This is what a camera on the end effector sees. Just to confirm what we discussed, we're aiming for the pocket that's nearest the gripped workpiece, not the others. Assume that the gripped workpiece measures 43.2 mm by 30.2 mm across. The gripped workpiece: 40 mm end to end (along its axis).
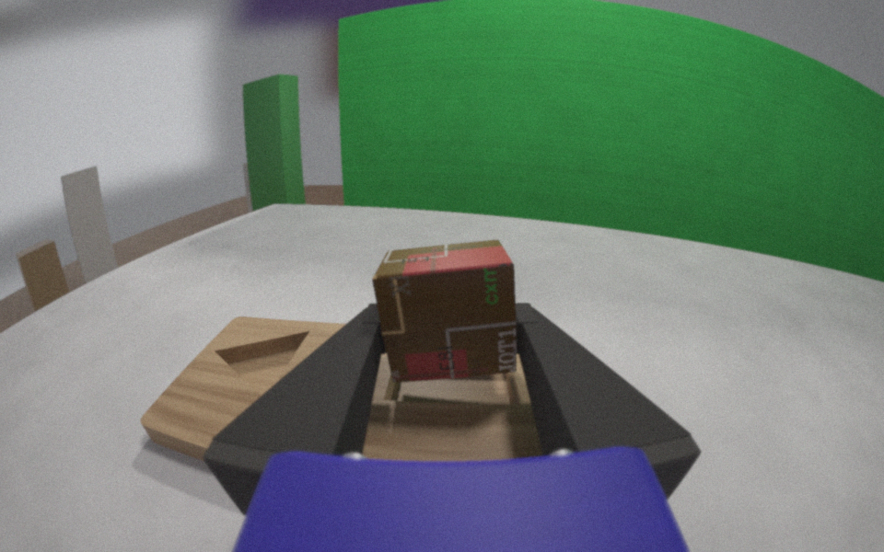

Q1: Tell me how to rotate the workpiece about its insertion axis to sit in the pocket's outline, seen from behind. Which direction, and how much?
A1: Clockwise, 3 degrees

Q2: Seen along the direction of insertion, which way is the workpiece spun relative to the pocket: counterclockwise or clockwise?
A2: It's spun counterclockwise.

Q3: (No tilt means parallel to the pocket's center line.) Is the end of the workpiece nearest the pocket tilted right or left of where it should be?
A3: right

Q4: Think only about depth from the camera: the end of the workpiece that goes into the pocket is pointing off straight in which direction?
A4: Toward the camera

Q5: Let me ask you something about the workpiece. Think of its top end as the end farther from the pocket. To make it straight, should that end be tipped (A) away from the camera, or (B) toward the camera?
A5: B
